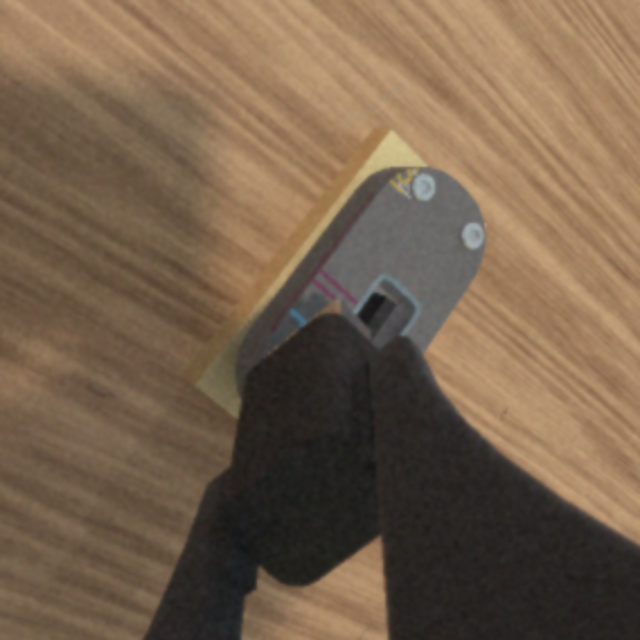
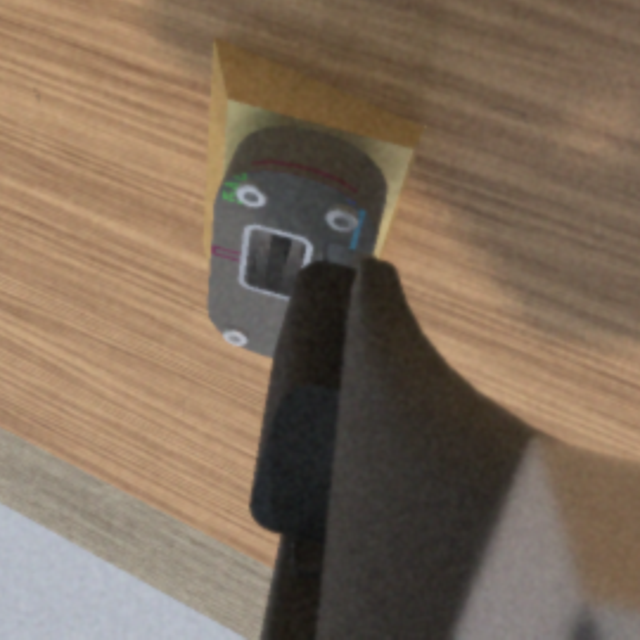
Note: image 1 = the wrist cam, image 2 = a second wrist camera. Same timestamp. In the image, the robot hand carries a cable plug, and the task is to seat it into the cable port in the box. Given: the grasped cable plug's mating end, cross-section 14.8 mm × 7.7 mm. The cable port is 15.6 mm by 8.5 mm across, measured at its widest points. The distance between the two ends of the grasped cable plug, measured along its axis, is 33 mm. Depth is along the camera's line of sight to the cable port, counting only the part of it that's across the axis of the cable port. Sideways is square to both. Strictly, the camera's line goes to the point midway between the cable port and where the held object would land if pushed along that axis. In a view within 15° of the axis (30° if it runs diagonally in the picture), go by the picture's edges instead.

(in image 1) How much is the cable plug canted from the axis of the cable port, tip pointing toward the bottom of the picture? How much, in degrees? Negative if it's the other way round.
-26

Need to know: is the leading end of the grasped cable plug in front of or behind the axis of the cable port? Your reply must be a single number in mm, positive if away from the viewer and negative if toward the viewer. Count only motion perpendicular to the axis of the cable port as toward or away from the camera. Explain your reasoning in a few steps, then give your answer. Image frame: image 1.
Image 1: tip at [317, 345], cable port at [373, 331]
Image 2: tip at [337, 295], cable port at [274, 264]
Let g be the gap along the axis, d the offset away from image 1's camera, and s the offset downward in image 1
s ≈ 5.4 mm
In image 1 it looks -6.8 mm out along the axis: 0.51 g + 0.86 d - 0.04 s = -6.8
In image 2 it looks 1.3 mm out along the axis: 0.84 g + 0.17 d - 0.51 s = 1.3
Solving: g = 7.2 mm, d = -12.0 mm
So: -12.0

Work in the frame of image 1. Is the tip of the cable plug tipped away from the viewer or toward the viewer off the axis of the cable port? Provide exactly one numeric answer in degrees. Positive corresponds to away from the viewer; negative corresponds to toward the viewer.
14
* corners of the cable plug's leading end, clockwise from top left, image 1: [261, 357], [337, 295], [373, 332], [297, 392]
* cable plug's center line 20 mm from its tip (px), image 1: [315, 433]
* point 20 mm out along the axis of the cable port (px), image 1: [443, 361]
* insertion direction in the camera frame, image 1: [-0.41, 0.04, 0.91]
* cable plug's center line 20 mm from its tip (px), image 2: [333, 387]
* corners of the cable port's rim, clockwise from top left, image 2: [250, 226], [307, 242], [295, 298], [243, 284]
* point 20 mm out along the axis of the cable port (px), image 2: [232, 388]
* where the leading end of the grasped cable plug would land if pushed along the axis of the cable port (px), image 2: [348, 252]
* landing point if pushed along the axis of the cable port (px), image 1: [297, 334]
